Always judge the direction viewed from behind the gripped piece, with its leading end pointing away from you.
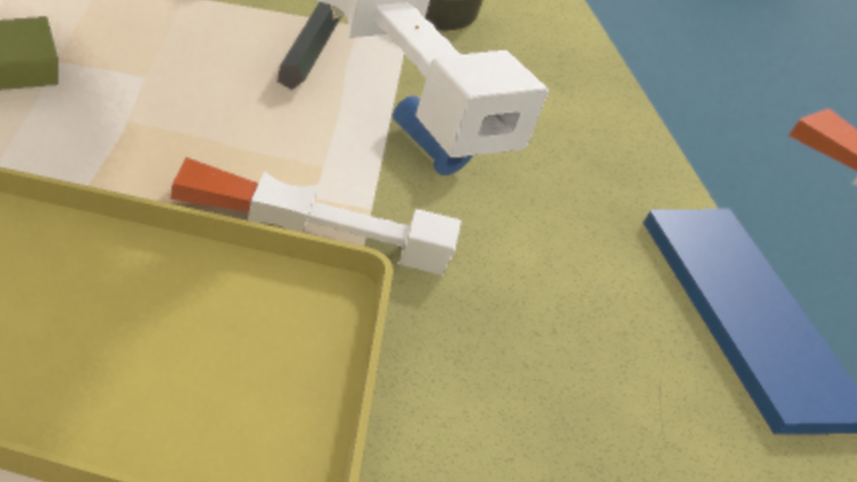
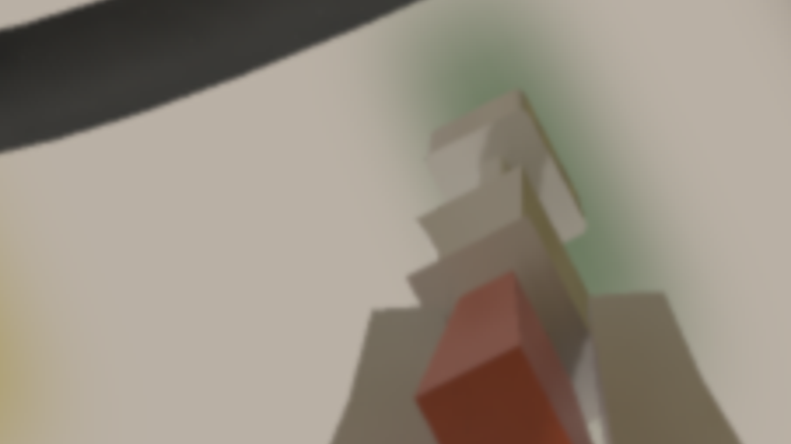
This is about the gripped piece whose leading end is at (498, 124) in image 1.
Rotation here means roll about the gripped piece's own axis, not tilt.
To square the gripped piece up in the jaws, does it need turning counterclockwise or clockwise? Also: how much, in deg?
Clockwise, 23 degrees
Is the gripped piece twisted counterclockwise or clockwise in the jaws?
Counterclockwise
